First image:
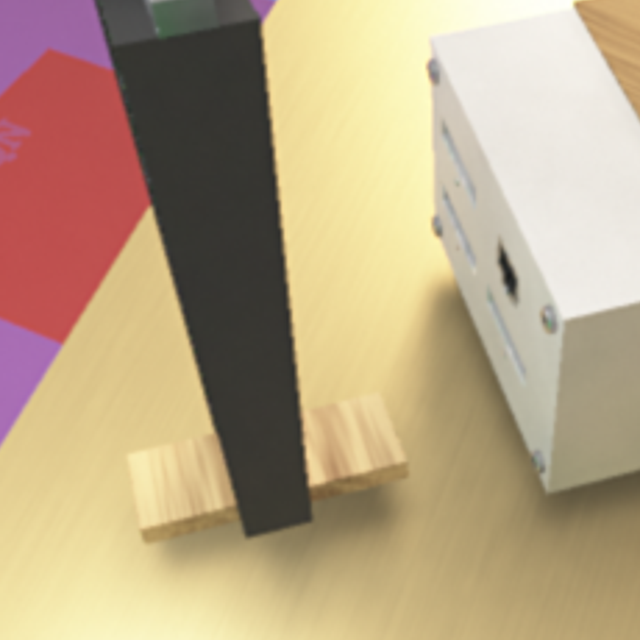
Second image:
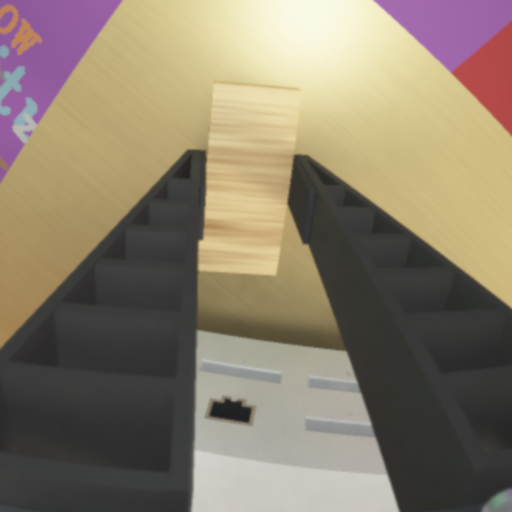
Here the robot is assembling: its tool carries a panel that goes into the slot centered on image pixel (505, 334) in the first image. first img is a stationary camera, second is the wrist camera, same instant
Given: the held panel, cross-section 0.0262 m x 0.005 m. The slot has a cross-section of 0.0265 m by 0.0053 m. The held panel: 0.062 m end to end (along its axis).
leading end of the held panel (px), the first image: [394, 433]
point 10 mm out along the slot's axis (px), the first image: [464, 344]
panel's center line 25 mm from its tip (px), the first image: [290, 459]
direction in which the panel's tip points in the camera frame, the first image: [0.96, -0.26, 0.12]
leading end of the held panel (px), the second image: [236, 269]
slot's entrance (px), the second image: [240, 371]
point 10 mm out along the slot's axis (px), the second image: [244, 348]
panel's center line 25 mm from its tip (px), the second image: [244, 200]
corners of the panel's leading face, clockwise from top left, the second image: [197, 263], [273, 268], [275, 275], [196, 270]
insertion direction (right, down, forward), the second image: [-0.06, 0.96, 0.28]
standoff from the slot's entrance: 29.4 mm
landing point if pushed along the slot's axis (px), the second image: [228, 339]
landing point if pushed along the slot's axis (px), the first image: [512, 404]

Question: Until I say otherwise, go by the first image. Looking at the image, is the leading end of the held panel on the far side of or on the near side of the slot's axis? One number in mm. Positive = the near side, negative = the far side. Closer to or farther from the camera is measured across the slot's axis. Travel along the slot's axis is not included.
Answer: -8.6

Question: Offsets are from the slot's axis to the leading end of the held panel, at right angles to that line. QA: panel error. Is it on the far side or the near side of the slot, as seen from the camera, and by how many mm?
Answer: Far side, 8.6 mm

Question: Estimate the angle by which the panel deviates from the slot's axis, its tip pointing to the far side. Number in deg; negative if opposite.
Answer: -1

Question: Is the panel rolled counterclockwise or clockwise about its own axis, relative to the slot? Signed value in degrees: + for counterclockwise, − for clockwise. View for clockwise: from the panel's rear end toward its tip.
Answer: 12

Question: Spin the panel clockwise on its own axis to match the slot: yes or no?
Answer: yes
